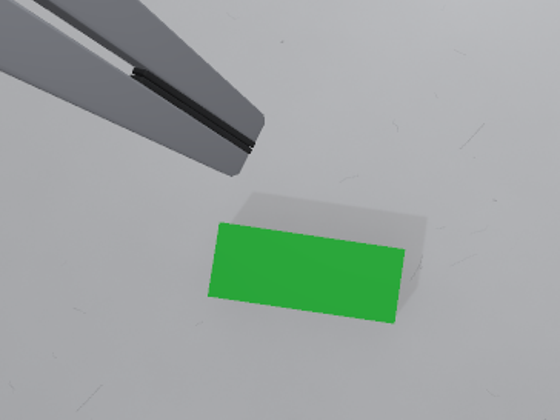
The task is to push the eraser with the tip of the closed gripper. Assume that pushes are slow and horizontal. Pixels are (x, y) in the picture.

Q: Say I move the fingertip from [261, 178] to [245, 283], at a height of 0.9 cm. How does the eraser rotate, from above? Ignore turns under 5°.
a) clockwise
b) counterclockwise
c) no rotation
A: b
